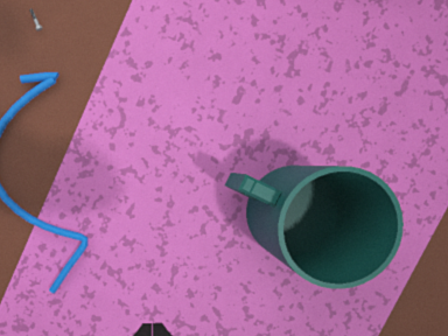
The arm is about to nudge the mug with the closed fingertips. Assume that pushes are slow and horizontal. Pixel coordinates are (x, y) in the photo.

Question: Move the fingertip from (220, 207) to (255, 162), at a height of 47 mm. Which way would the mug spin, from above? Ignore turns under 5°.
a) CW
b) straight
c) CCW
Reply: a
